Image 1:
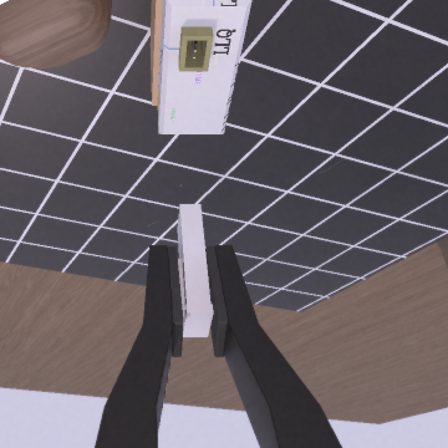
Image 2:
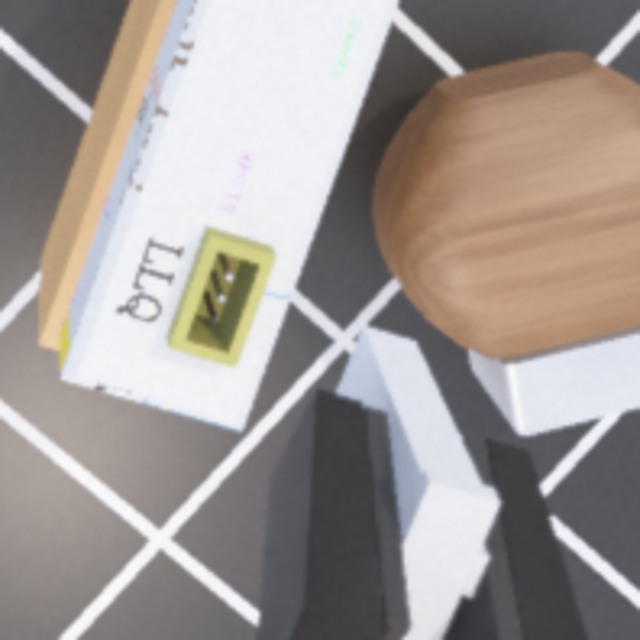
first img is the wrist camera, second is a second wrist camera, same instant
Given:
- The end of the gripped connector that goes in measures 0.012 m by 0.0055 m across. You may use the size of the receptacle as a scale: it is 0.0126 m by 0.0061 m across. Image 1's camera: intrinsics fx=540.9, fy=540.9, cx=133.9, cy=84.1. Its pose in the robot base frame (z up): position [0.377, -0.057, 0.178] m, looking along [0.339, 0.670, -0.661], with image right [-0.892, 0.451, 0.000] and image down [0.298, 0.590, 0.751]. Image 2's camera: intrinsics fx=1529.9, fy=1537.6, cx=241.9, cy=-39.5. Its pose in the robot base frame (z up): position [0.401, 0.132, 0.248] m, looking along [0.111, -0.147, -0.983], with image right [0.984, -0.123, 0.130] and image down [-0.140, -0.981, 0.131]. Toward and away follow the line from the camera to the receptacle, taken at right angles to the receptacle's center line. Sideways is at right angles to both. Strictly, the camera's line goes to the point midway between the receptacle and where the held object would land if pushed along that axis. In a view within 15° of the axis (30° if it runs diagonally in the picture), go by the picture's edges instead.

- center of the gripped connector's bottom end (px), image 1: (188, 215)
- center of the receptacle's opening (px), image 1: (195, 54)
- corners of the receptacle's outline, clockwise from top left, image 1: (187, 40), (207, 40), (203, 68), (184, 68)
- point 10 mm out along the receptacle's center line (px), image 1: (198, 78)
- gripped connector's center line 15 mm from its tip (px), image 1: (192, 267)
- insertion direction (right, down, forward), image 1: [0.00, -0.75, 0.66]
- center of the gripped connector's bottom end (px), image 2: (366, 387)
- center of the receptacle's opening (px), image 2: (223, 302)
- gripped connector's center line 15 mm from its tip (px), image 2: (397, 469)
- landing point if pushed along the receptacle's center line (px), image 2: (286, 231)
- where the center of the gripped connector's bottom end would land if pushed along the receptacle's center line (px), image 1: (178, 78)

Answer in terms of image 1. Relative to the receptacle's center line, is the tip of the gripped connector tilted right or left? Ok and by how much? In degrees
0.5 deg left

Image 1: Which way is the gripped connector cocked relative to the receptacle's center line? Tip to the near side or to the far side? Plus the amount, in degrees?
5.0 deg to the far side

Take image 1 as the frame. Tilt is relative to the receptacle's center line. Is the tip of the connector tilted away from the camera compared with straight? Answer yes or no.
yes

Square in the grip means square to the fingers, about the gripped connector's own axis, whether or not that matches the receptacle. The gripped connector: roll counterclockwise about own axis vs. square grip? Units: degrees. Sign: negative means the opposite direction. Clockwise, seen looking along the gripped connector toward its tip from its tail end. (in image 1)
0.0

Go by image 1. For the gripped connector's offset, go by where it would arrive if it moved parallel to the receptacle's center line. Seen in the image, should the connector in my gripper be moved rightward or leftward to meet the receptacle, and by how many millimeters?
Rightward, 6.1 mm

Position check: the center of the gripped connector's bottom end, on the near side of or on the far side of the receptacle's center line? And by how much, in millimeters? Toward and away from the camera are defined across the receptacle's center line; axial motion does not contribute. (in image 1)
10.8 mm to the far side

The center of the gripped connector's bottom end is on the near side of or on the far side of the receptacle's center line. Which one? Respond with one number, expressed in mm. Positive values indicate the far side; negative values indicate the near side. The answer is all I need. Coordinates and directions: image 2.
-5.5

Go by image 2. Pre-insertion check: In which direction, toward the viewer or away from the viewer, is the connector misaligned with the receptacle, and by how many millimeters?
Toward the viewer, 5.5 mm
